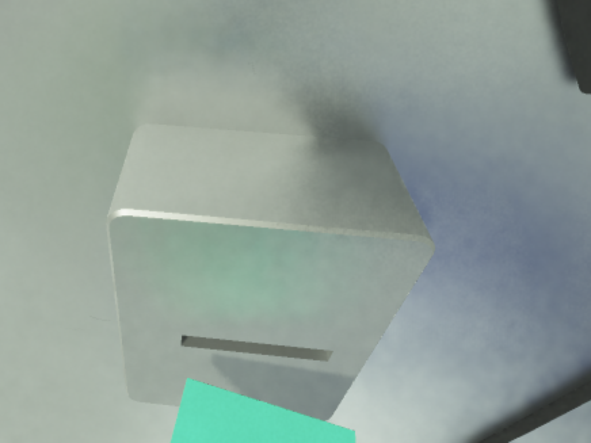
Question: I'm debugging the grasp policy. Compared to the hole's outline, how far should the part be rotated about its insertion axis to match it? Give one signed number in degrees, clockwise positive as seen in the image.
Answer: 1.8°

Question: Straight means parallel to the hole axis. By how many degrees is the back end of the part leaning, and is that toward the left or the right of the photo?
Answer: 11.1°, toward the left.

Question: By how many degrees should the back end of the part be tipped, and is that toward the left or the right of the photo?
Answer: 11.1°, toward the right.

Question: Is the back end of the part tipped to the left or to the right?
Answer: left

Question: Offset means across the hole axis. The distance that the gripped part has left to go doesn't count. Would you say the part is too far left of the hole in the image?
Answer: No

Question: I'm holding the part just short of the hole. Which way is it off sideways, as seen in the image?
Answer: Right.

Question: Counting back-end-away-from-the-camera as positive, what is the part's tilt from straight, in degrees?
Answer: -1.8 degrees

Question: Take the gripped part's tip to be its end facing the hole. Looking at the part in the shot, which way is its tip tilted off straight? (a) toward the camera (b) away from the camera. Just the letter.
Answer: b
